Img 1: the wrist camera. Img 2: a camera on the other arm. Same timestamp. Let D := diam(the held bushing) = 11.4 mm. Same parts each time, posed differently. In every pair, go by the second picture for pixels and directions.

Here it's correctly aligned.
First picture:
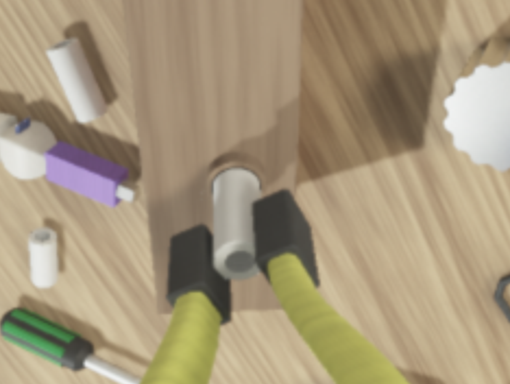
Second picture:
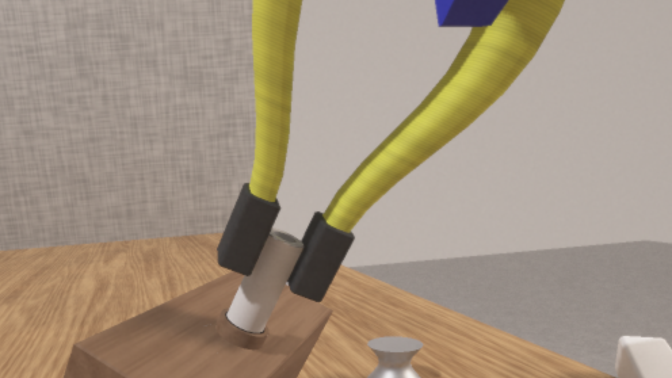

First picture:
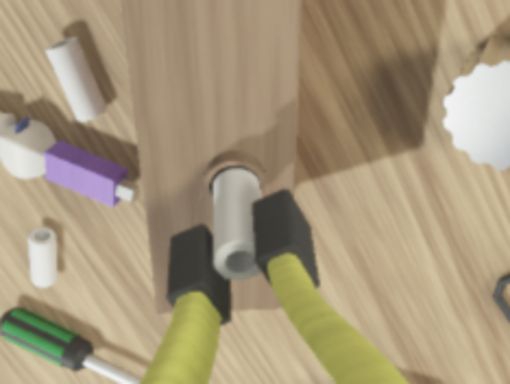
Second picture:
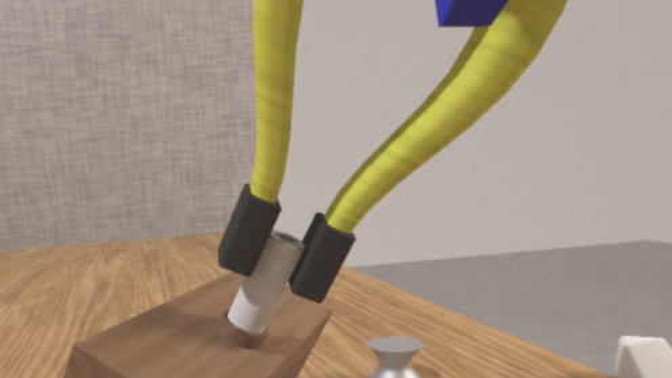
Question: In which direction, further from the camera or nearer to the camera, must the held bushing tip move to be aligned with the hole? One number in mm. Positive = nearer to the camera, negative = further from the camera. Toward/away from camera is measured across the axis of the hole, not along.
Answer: -0.4

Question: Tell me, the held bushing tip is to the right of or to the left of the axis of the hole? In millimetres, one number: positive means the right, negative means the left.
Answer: +0.3

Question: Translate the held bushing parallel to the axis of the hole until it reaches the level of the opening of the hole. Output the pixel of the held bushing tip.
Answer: (245, 322)

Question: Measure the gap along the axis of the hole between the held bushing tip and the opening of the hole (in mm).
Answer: 0.2 mm

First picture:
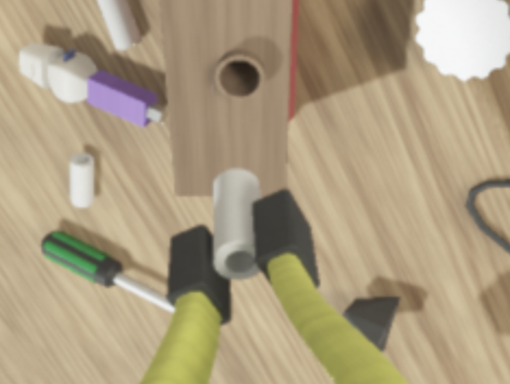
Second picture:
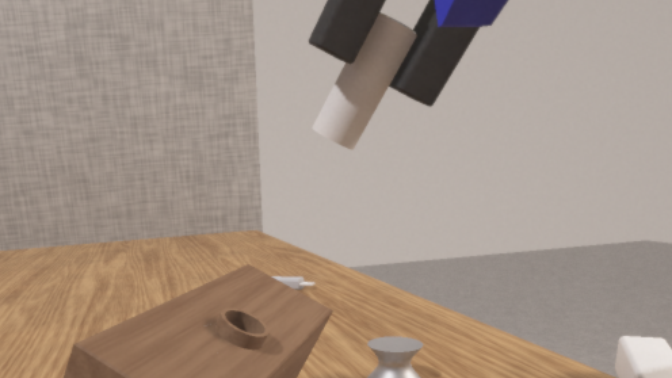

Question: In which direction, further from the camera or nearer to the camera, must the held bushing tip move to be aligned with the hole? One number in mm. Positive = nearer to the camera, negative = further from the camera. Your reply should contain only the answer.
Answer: -1.5

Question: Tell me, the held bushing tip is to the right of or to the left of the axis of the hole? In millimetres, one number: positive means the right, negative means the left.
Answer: +0.4

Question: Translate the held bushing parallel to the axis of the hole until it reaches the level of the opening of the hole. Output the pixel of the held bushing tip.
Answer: (245, 324)

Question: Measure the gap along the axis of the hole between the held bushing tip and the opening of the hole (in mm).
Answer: 54.3 mm

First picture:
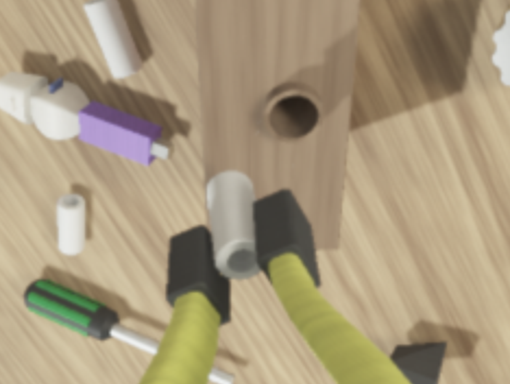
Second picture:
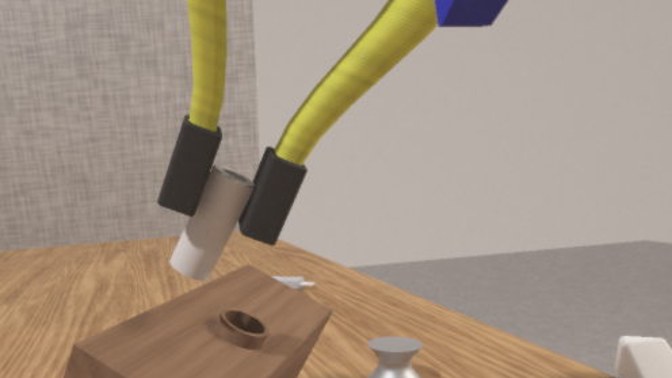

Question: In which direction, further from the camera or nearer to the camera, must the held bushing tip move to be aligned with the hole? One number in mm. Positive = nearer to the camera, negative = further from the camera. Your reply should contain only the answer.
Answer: -8.4

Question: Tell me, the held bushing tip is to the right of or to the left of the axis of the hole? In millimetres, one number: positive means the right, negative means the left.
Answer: -19.8

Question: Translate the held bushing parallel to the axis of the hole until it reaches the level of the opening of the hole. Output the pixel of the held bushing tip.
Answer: (175, 304)

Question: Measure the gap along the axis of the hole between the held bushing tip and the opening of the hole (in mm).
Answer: 11.1 mm

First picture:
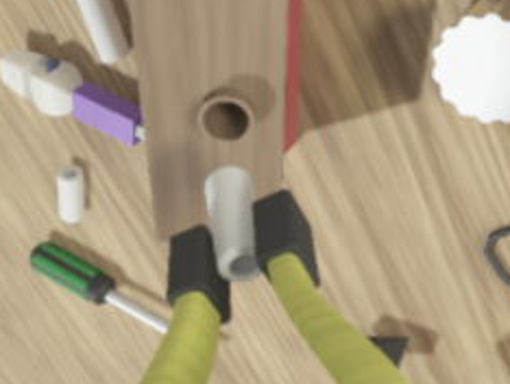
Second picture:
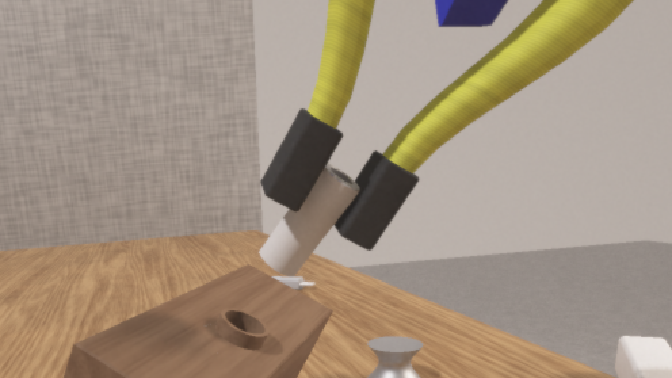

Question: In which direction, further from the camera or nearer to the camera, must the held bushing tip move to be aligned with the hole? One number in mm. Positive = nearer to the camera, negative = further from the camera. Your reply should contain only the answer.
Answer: -4.7

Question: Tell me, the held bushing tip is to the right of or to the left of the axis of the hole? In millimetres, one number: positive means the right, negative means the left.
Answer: +1.2

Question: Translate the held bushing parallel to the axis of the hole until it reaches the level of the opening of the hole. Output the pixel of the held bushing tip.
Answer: (246, 329)

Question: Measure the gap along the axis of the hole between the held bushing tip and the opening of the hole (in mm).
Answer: 21.4 mm
